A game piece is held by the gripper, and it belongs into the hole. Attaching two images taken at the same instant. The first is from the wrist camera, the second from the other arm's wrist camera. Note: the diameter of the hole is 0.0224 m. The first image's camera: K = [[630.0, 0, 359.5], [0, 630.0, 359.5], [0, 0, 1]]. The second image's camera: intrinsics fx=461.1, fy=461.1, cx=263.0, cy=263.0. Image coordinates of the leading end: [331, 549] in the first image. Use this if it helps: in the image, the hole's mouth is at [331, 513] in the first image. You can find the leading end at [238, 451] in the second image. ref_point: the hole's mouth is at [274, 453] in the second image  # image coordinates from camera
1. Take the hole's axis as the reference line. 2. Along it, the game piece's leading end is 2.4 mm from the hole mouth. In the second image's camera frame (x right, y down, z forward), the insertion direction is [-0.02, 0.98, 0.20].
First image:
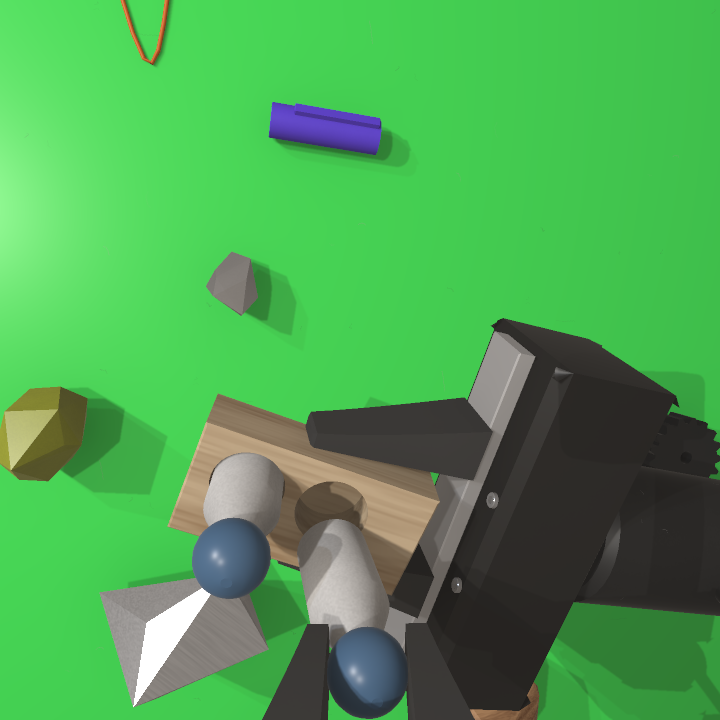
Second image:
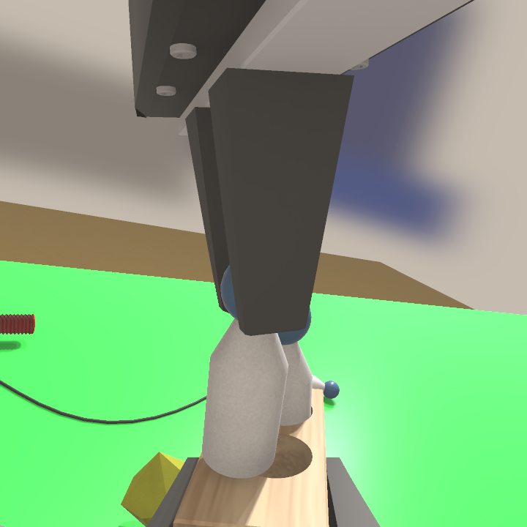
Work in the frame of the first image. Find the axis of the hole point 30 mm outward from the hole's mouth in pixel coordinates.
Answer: [333, 578]
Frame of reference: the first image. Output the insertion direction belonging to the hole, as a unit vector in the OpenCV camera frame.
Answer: [-0.06, -0.33, 0.94]
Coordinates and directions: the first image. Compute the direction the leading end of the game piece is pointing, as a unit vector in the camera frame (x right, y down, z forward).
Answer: [-0.20, -0.27, 0.94]
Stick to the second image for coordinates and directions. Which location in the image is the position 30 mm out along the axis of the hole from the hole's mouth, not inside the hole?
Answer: [277, 358]
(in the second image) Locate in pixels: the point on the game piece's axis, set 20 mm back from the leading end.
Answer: [245, 392]
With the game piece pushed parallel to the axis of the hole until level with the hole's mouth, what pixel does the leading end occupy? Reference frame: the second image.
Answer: [238, 459]
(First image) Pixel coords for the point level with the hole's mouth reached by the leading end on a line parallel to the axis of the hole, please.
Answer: [331, 544]
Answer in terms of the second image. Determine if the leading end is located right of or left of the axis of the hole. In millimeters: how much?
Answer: 10.6 mm left
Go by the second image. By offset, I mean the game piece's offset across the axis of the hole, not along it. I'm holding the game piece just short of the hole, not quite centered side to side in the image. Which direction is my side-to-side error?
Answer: Leftward.
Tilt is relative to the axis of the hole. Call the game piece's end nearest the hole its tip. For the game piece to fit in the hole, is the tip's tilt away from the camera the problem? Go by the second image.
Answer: Yes
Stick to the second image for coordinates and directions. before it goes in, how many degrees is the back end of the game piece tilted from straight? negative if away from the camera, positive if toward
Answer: +7°
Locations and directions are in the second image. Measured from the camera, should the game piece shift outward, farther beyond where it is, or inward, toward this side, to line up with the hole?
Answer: Outward
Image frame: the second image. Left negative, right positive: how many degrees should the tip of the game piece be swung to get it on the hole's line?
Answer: 6°
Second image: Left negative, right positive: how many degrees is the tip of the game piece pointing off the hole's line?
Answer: -6°
